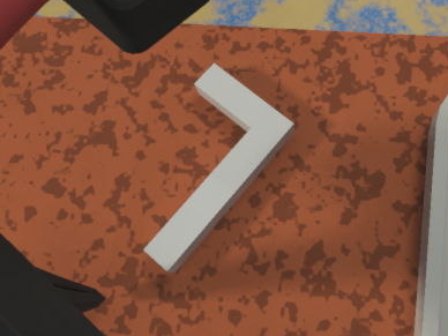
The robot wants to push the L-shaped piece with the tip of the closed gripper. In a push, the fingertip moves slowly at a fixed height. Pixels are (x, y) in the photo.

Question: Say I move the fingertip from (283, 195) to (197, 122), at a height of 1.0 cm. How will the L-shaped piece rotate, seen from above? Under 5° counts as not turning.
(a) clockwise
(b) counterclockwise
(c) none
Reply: b
